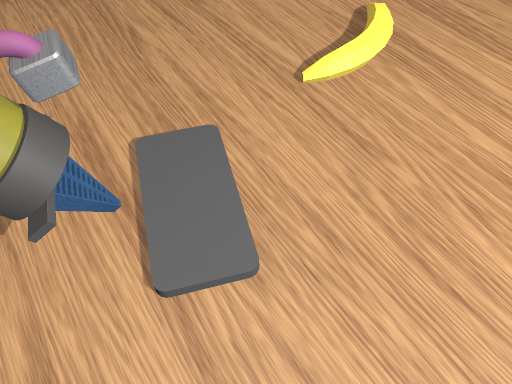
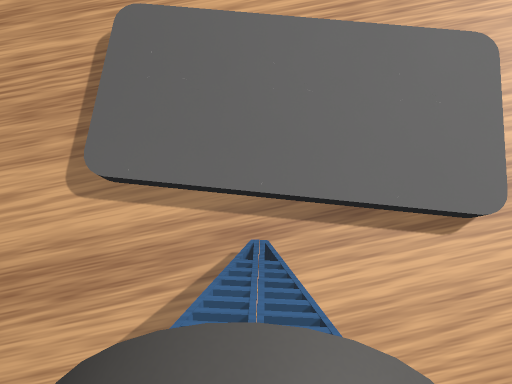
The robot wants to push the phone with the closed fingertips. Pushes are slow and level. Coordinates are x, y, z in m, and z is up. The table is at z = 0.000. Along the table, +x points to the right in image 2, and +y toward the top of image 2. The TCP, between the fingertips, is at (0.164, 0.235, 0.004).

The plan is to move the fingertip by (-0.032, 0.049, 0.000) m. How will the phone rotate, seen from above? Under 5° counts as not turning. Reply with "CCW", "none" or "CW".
CW

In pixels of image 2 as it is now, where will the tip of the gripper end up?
(179, 127)

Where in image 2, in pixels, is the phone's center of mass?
(296, 106)

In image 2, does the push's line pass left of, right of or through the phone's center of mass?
Left of it
